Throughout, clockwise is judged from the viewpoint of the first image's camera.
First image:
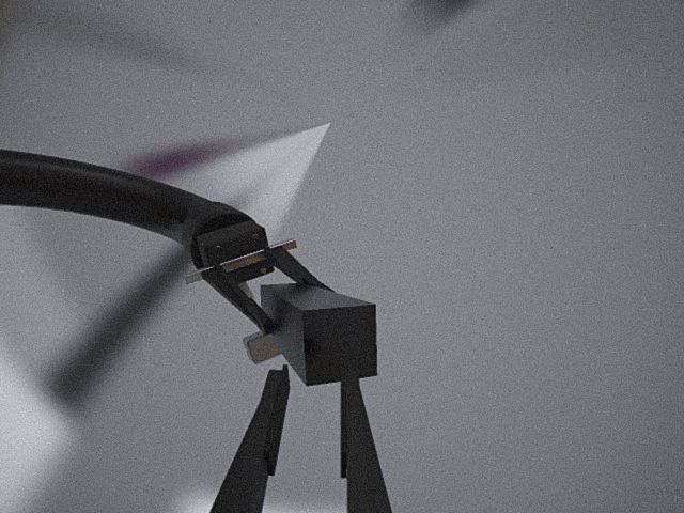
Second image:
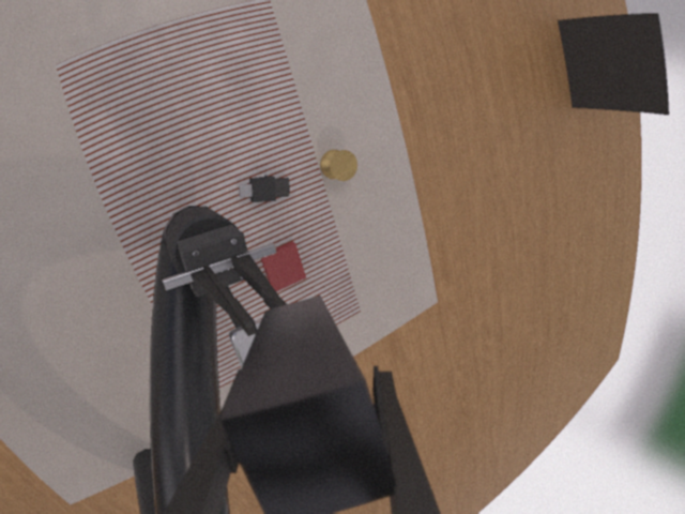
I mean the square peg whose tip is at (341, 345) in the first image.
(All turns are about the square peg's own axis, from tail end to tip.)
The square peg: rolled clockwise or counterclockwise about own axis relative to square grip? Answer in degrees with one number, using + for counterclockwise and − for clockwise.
-15.8
